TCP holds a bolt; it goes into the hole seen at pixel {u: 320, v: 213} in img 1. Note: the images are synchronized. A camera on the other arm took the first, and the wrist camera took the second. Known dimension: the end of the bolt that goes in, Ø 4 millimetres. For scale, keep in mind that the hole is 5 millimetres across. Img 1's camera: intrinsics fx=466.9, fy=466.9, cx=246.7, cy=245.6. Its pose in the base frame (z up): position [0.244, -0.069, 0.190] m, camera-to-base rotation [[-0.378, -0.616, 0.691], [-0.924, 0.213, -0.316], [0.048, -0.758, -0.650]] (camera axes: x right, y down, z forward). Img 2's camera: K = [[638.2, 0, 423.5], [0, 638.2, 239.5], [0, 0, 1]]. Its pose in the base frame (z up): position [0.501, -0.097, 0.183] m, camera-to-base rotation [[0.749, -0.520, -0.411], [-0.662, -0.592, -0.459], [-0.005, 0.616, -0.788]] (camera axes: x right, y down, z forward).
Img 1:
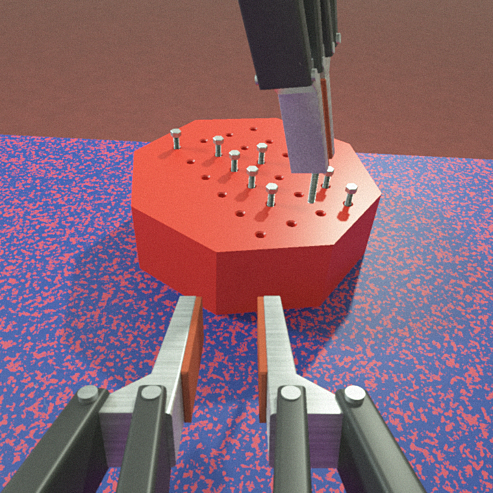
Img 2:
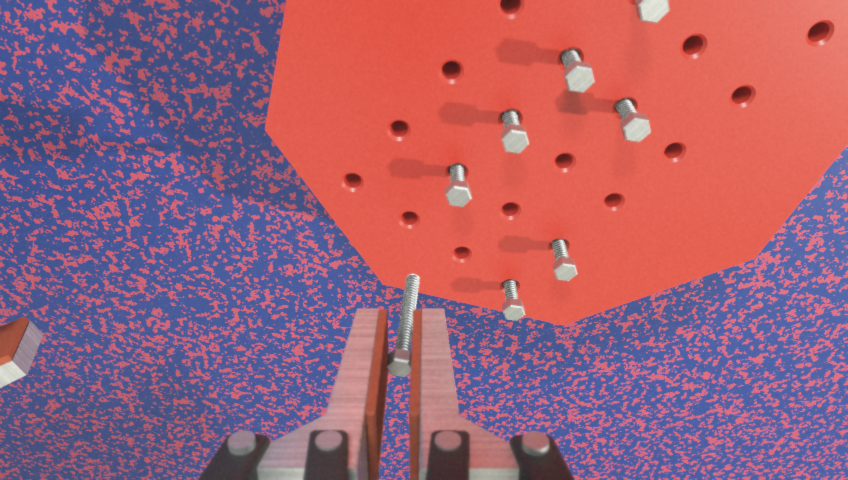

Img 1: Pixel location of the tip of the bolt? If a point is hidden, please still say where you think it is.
(311, 201)

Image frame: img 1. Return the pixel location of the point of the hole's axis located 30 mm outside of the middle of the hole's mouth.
(329, 168)

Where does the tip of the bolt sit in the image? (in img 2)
(413, 278)

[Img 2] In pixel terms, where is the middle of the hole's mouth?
(461, 254)

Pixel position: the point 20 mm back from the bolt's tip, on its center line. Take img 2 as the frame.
(405, 329)

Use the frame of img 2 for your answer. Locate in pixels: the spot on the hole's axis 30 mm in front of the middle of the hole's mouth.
(466, 324)

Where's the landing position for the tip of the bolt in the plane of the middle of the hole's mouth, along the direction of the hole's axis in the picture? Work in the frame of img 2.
(414, 242)

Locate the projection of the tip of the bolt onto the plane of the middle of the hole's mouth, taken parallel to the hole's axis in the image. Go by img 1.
(307, 225)

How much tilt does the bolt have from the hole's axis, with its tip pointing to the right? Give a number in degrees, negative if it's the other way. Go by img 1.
0

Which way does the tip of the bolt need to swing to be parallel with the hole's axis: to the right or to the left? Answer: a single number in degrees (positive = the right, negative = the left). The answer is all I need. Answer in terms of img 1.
0

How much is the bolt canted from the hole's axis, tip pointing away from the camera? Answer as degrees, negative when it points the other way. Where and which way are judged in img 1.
5

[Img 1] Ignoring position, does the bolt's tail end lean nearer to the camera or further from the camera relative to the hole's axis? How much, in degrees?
5° nearer

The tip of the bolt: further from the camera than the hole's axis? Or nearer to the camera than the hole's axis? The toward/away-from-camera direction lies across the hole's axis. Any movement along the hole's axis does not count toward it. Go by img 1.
nearer
